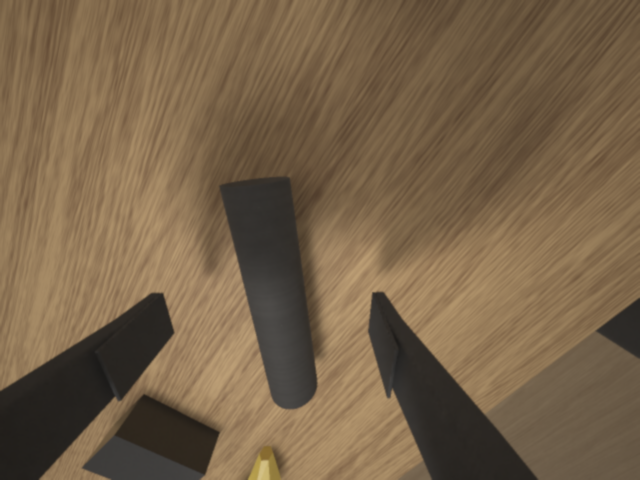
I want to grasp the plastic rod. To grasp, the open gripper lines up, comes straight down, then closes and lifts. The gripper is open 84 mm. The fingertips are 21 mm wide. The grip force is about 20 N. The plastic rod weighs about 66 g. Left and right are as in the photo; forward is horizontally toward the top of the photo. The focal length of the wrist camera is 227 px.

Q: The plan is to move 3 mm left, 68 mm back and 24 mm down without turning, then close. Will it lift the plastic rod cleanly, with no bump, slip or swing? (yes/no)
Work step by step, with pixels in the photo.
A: Open fingertips: [214, 376] and [349, 375]
Their height above the table: 7 mm
Way in: clear.
The fingers overlap it by 21 mm from their tips.
Width at the pads: 27 mm
Once gripped, the pads press on it head-on.
Weight: about 66 g
Center of mass: [278, 301], 57 mm horizontally from the middle of where it's gripped
The pads can hold that.
Answer: yes

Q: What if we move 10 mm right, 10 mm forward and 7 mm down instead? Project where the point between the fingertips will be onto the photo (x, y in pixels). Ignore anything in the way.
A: [295, 282]

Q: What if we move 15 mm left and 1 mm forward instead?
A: [234, 311]

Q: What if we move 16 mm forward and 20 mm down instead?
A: [276, 257]
